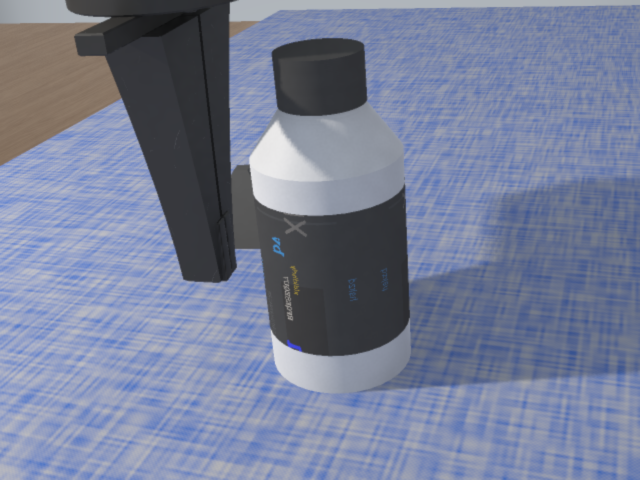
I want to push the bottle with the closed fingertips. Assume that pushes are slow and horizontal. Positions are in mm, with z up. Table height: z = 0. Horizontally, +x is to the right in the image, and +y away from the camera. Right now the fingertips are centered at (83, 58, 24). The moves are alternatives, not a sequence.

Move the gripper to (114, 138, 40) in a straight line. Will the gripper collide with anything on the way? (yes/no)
no

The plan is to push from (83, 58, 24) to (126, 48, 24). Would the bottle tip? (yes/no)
no
